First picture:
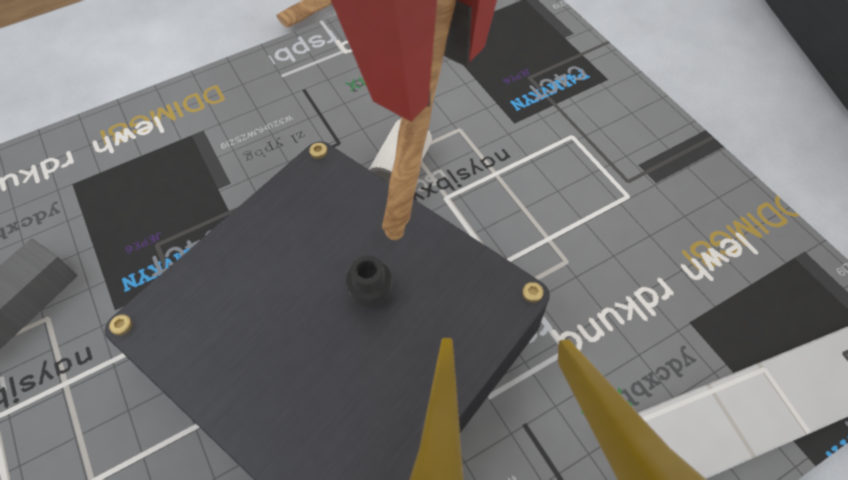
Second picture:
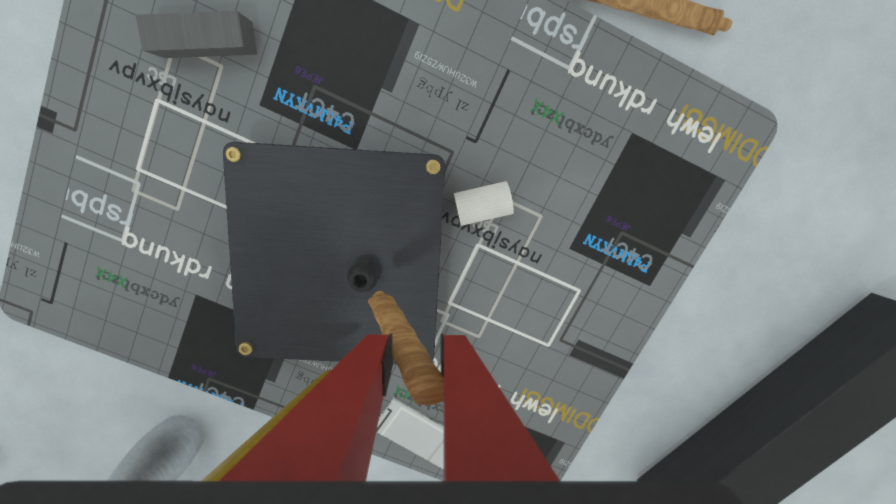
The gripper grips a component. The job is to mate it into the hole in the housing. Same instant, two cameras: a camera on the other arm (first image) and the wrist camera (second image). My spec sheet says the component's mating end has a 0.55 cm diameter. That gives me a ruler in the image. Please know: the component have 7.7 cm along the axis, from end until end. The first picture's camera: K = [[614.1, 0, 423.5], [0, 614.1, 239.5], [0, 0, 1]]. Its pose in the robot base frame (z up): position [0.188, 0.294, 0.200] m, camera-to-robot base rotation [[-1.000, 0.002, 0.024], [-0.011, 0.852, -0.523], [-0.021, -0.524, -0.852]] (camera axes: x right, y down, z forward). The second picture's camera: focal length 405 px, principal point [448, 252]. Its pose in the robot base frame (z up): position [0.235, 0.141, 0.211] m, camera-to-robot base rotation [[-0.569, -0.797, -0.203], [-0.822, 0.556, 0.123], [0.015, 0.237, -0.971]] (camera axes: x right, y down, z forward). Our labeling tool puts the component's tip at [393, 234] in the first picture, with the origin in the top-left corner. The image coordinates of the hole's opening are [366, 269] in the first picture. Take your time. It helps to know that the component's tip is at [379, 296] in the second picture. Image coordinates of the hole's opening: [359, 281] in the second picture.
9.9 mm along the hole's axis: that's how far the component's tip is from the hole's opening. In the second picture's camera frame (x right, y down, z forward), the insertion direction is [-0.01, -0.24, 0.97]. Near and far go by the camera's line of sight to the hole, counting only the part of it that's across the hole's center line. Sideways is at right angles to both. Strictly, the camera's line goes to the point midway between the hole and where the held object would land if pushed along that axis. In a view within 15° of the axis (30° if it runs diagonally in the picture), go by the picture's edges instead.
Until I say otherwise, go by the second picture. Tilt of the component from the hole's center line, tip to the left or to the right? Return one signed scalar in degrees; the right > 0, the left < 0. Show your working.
Tip at [379, 296]
50 mm back along its center line: [407, 348]
If it were straight, that would be at [355, 351]
The difference has a component of 44.7 px to the right
At about 3.16 px/mm, that's 44.7 / 3.16 = 14.1 mm
Its rear end leans asin(14.1 / 50) = 16° that way, so its tip points to the left
=> -16
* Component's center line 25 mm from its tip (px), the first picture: [406, 167]
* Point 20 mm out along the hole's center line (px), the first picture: [359, 234]
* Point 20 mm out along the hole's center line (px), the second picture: [350, 296]
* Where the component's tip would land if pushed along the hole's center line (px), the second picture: [382, 288]
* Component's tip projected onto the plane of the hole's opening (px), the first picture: [395, 251]
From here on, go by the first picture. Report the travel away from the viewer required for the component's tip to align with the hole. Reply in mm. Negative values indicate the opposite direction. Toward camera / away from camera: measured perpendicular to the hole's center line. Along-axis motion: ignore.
-4.5
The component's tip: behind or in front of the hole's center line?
Behind
